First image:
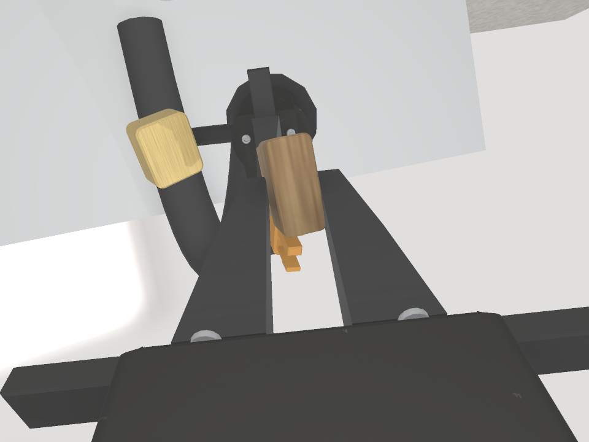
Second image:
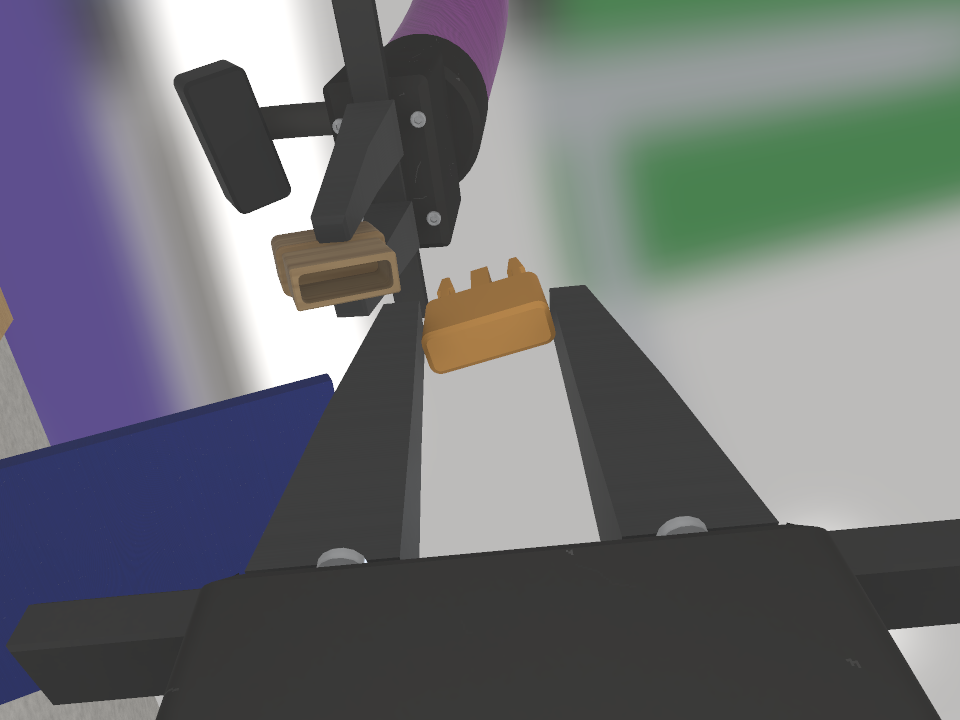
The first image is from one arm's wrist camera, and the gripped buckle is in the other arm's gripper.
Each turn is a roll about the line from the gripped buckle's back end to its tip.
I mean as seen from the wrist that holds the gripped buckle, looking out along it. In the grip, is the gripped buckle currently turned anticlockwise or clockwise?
Anticlockwise
